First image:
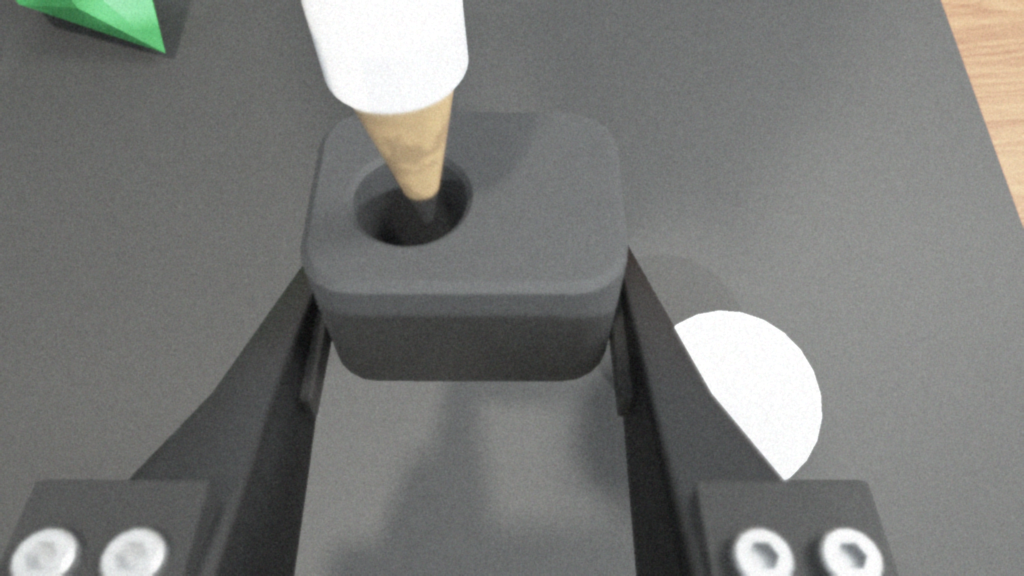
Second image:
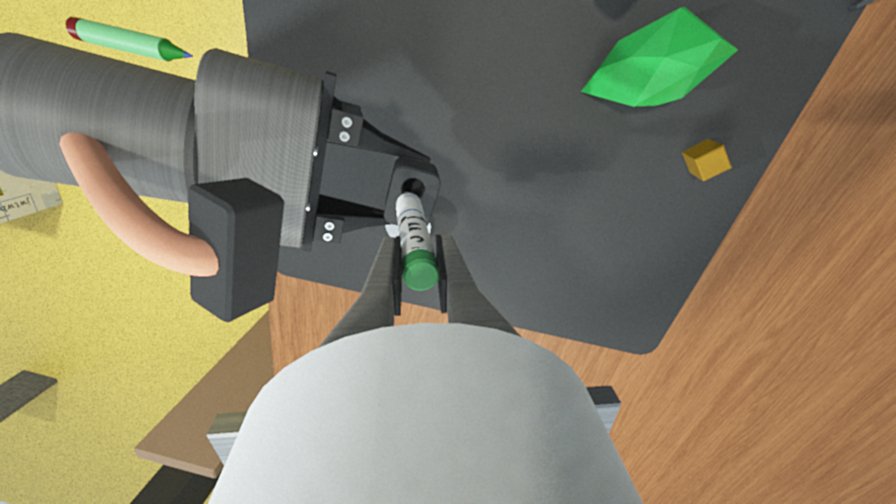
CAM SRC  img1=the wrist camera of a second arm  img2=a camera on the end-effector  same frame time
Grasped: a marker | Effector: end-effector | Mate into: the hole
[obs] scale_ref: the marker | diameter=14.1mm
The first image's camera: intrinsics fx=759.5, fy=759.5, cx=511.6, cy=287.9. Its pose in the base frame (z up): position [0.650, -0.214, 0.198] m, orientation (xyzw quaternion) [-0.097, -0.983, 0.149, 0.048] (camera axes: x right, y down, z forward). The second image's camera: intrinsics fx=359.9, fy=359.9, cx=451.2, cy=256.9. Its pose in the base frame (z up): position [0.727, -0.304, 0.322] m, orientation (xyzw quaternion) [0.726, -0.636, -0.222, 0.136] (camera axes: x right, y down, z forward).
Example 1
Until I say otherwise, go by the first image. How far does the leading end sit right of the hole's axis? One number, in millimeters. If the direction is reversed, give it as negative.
1.8
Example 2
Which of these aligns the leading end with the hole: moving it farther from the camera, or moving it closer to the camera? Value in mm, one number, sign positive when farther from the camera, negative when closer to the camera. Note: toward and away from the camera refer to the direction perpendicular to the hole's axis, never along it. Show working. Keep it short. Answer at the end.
The first image: leading end at (427, 218), hole at (409, 196)
The second image: leading end at (406, 192), hole at (413, 189)
Let g be the gap along the axis, d the offset away from the first image's camera, and s the offset to the right in the first image
s ≈ 1.8 mm
In the first image it looks -3.0 mm out along the axis: 0.65 g + 0.76 d - 0.01 s = -3.0
In the second image it looks -4.5 mm across the axis (right is positive): 0.99 d - 0.17 s = -4.5
Solving: g = 0.4 mm, d = -4.2 mm
Answer: 4.2
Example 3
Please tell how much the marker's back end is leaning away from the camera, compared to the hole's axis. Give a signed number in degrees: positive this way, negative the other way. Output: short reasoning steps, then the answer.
If it were straight, the marker would be seen about 39° from end-on
It's seen about 41° from end-on
Its back end leans 41 - 39 = 2° farther from the camera, so its leading end points closer to the camera
Answer: 2
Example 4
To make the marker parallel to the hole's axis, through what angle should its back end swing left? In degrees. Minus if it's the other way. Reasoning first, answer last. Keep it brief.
Leading end at (427, 218)
20 mm back along its center line: (402, 92)
If it were straight, that would be at (410, 96)
The difference has a component of 7.9 px left
At about 9.84 px/mm, that's 7.9 / 9.84 = 0.8 mm
Its back end leans asin(0.8 / 20) = 2° that way, so its leading end points right
Answer: -2
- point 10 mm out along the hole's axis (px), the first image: (400, 140)
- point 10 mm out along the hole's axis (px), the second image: (413, 195)
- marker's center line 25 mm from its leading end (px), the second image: (408, 205)
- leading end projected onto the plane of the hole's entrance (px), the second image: (406, 191)
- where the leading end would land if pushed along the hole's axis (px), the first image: (427, 220)
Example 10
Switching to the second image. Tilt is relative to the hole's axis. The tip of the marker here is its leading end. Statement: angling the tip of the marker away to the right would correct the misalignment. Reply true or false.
true
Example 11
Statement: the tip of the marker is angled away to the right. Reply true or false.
false
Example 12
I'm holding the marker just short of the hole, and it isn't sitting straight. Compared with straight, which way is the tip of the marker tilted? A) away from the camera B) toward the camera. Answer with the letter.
A
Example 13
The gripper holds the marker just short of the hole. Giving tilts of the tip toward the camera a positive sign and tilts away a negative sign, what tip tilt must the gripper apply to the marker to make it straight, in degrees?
+2°
